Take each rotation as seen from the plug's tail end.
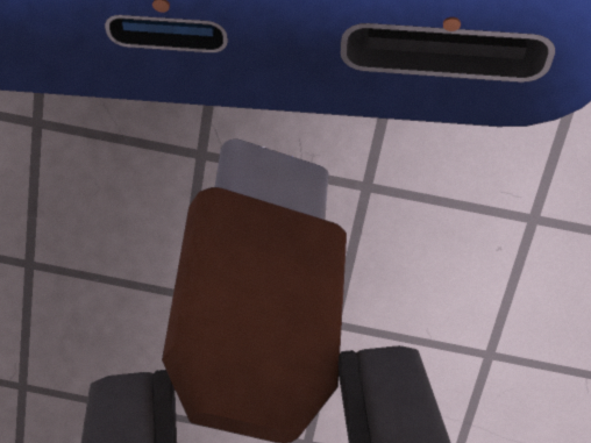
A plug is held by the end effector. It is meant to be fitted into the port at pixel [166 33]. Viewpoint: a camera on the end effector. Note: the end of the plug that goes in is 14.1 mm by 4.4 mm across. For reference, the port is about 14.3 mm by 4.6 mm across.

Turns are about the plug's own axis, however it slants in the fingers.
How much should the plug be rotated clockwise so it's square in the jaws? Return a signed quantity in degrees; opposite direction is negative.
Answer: -24
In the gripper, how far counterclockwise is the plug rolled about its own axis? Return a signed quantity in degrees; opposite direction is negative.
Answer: -24
